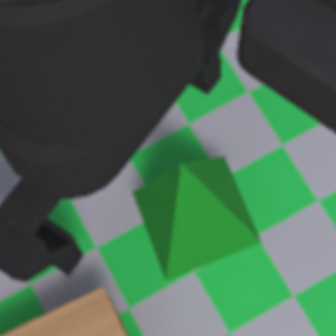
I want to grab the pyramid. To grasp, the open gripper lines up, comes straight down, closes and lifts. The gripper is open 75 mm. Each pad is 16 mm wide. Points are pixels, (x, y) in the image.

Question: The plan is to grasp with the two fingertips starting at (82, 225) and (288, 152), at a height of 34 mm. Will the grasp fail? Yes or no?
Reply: No
